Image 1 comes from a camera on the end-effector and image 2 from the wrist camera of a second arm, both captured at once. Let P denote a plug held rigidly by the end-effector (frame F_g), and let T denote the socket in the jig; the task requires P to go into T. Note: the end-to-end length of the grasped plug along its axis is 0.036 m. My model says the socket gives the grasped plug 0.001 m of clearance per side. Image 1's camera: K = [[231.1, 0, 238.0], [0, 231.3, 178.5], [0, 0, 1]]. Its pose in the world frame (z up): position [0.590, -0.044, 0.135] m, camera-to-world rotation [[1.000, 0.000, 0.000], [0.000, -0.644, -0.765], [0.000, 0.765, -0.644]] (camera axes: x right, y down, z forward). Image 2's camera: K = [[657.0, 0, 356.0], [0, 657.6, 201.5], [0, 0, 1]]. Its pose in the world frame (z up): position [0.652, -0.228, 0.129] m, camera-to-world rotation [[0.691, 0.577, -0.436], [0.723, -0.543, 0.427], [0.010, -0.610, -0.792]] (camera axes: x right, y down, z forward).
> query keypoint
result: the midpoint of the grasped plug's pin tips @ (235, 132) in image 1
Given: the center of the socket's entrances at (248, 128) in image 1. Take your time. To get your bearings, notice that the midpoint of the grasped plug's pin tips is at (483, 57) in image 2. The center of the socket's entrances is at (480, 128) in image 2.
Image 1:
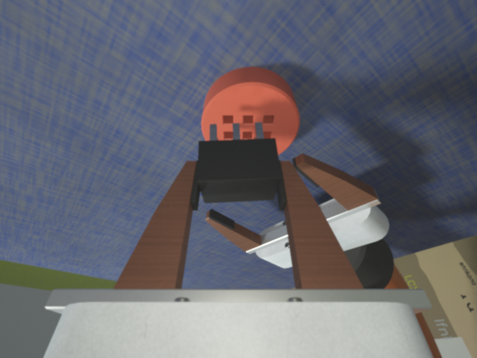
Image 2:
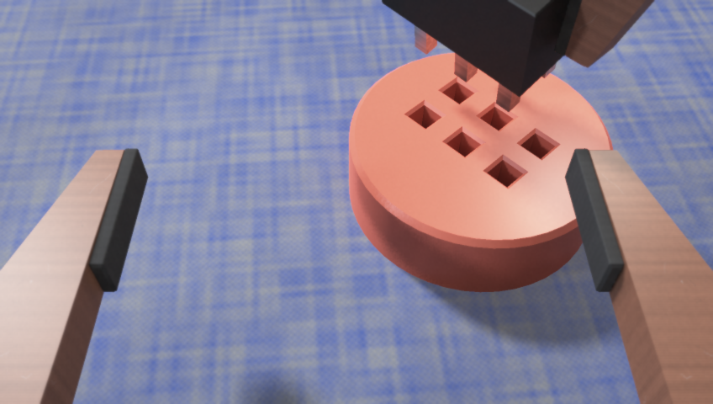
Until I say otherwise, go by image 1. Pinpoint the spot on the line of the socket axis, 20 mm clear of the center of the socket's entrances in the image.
(249, 150)
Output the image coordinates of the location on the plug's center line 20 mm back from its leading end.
(237, 163)
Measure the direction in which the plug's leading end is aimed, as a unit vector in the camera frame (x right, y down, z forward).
[-0.05, -0.88, 0.47]
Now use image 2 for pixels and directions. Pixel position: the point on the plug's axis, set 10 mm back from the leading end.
(486, 26)
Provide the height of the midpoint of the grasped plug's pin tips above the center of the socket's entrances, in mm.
12.7
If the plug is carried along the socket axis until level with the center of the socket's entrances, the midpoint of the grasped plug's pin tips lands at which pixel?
(474, 98)
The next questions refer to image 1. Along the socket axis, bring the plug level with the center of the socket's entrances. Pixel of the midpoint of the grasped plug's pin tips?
(236, 119)
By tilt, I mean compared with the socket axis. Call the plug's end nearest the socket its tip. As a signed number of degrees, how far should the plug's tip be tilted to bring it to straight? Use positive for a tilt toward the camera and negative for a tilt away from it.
-11.9°
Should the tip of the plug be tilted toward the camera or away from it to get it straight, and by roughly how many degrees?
Away from the camera, 11.9°
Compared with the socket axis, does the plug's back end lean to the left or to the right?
right
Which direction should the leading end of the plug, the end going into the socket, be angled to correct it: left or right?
right
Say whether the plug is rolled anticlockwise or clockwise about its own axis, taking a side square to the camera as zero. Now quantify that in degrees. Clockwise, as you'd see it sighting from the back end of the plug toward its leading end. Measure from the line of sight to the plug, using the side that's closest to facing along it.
1.9 deg clockwise
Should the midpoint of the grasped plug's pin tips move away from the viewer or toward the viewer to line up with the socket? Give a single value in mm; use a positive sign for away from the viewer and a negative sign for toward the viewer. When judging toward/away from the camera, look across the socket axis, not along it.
6.9
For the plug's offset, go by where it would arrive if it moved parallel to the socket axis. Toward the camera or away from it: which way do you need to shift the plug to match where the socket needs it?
Away
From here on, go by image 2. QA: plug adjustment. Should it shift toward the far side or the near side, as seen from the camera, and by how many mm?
Near side, 9.6 mm
